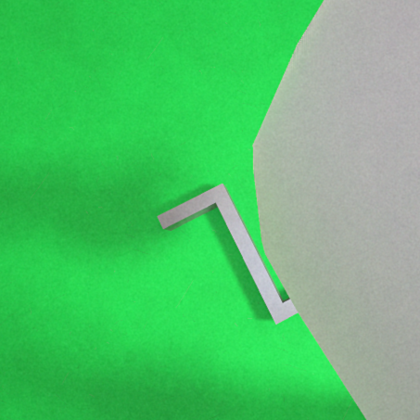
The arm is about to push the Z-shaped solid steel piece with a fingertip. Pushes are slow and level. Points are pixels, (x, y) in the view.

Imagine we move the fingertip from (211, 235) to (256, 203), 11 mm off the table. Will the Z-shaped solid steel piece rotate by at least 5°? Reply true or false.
true
